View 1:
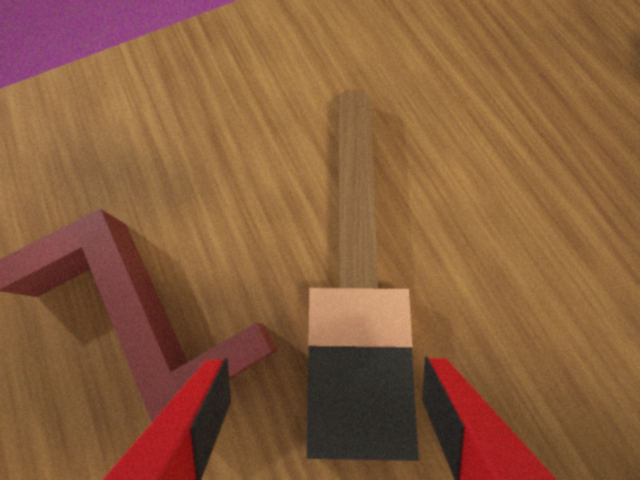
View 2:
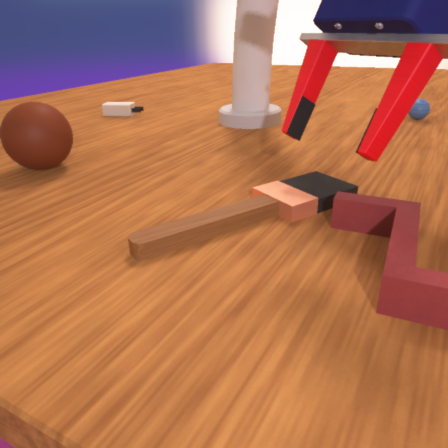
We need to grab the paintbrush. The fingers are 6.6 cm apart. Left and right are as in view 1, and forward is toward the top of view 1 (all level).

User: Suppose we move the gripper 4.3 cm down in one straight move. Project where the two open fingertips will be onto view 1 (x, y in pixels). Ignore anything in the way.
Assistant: (254, 370) and (397, 369)

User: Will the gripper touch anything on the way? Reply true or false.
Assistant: true

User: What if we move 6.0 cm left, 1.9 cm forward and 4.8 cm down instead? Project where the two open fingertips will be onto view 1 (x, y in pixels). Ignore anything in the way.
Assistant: (137, 328) and (270, 327)
